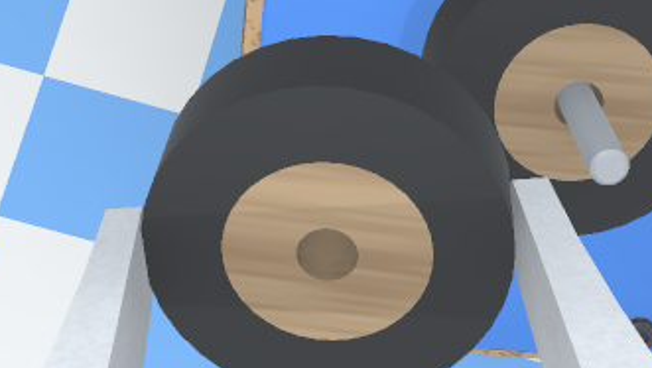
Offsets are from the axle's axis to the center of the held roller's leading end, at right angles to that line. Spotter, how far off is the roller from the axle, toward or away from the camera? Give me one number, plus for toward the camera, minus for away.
+10.4 mm

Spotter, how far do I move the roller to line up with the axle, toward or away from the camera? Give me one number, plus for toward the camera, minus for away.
-10.4 mm

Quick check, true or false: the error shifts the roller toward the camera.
True

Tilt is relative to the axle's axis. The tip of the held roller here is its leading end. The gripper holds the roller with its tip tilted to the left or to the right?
The tip is tilted to the right.

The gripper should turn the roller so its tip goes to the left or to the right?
So the tip goes to the left.

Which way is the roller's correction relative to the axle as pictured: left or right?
Right

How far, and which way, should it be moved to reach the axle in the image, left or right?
32.5 mm right

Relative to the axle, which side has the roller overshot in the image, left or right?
Left

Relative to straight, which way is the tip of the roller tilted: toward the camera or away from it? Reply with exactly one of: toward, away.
toward

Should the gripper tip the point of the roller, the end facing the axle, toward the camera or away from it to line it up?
Away from it

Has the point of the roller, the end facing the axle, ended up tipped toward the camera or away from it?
Toward the camera
